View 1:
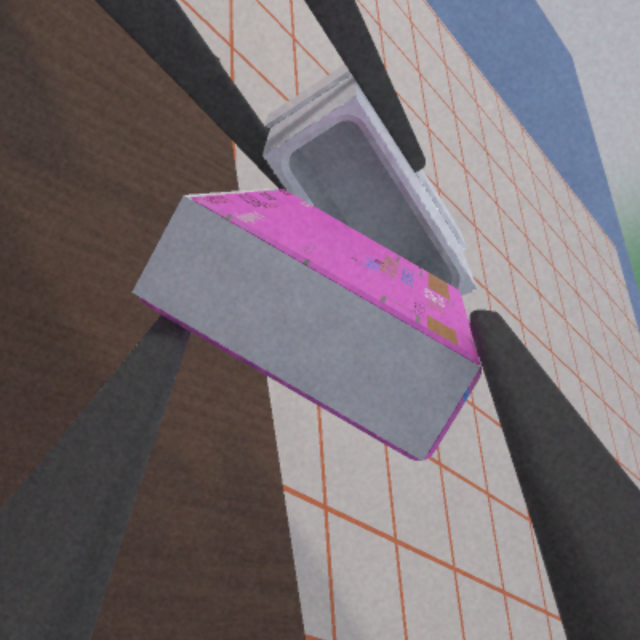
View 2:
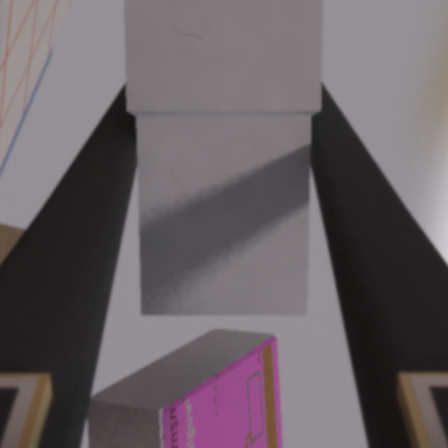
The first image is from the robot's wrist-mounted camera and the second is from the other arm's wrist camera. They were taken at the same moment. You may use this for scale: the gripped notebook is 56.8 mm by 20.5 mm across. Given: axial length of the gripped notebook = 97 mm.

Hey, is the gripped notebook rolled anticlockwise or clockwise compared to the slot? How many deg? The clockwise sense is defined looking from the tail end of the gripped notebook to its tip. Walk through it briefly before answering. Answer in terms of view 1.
Across its tip, its midline runs from (259, 219) to (444, 326)
Matched to the slot, that would run from (295, 181) to (408, 363)
So it's rolled about 28° anticlockwise
=> 28 deg anticlockwise

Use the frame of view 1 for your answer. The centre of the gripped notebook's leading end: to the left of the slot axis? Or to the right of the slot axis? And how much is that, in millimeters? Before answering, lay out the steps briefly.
Tip at (352, 273), slot at (372, 224)
Gap along the axis ≈ 30.9 mm
Pushed straight in, it lands at (350, 237)
Its miss has a component of 23.2 px to the left
Scale that way ≈ 3.45 px/mm
Offset = 23.2 / 3.45 = 6.7 mm
=> 6.7 mm left

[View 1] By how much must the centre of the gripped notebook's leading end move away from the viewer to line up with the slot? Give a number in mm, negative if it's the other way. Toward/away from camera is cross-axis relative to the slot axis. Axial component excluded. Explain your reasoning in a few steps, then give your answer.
View 1: tip at (352, 273), slot at (372, 224)
View 2: tip at (192, 362), slot at (224, 241)
Let g be the gap along the axis, d the offset away from view 1's camera, and s the offset to the right in view 1
s ≈ -6.7 mm
In view 1 it looks 12.0 mm out along the axis: 0.29 g + 0.96 d + 0.04 s = 12.0
In view 2 it looks 28.2 mm out along the axis: 0.91 g - 0.36 d - 0.19 s = 28.2
Solving: g = 30.9 mm, d = 3.4 mm
=> -3.4

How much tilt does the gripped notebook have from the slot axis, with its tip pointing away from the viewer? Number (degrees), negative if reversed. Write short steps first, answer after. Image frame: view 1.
Tip at (352, 273)
50 mm back along its center line: (334, 296)
If it were straight, that would be at (356, 351)
The difference has a component of 53.9 px toward the viewer
At about 4.33 px/mm, that's 53.9 / 4.33 = 12.4 mm
Its tail end leans asin(12.4 / 50) = 14° that way, so its tip points away from the viewer
=> 14

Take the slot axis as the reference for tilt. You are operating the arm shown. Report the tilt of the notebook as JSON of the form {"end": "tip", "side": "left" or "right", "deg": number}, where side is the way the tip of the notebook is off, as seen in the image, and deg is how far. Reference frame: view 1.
{"end": "tip", "side": "right", "deg": 4}

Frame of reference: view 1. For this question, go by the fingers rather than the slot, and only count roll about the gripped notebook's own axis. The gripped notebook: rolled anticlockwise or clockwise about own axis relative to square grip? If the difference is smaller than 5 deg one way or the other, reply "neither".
clockwise
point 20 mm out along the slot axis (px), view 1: (375, 245)
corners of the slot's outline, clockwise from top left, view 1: (282, 160), (351, 115), (458, 284), (392, 323)
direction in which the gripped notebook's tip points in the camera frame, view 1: [0.10, -0.14, 0.98]
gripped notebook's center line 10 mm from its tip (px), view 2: (194, 405)
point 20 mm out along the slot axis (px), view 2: (224, 320)
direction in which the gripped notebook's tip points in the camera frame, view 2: [-0.05, -1.00, 0.06]
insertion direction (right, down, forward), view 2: [0.00, -0.98, -0.19]
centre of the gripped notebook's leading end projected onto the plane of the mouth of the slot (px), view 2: (191, 241)

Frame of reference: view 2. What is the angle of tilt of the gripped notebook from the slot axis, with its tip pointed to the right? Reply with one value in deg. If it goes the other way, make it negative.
-3

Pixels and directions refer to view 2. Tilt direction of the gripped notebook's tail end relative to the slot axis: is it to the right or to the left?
right
